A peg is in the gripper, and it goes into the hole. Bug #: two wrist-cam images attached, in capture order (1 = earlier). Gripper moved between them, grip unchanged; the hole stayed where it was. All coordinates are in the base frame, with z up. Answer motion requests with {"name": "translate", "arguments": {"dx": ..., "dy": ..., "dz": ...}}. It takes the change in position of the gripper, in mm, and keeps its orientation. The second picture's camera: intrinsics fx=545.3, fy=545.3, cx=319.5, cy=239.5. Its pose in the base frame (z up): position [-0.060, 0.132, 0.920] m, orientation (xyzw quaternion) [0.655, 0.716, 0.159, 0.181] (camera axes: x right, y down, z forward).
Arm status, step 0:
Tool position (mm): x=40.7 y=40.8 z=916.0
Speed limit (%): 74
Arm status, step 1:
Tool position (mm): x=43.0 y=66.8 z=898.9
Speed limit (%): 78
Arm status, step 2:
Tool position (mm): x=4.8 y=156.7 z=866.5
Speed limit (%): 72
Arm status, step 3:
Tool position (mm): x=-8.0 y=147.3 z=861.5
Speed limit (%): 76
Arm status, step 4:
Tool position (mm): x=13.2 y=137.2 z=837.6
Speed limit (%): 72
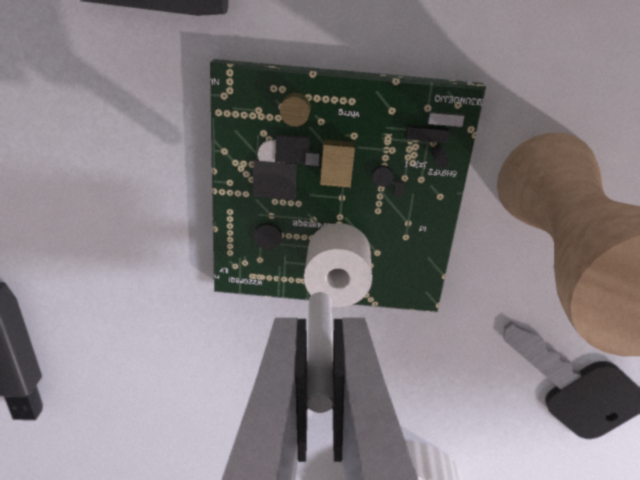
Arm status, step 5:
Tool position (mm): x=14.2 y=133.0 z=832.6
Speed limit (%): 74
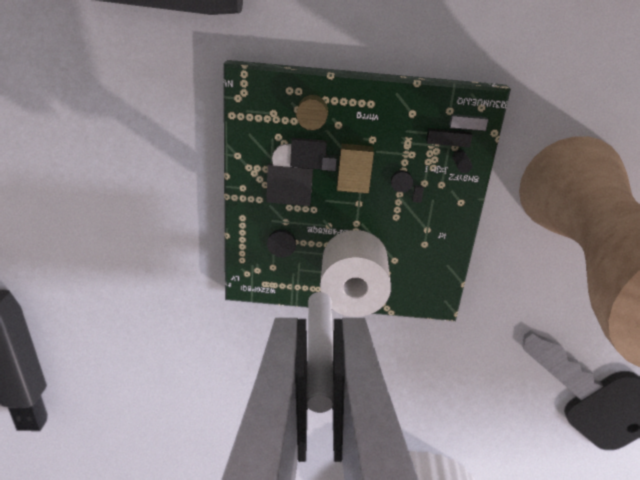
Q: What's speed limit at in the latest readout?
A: 74%

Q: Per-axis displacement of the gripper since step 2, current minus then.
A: x=9.4 y=-23.7 z=-33.9

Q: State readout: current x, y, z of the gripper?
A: x=14.2 y=133.0 z=832.6

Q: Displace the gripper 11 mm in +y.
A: {"name": "translate", "arguments": {"dx": 0.0, "dy": 11.0, "dz": 0.0}}
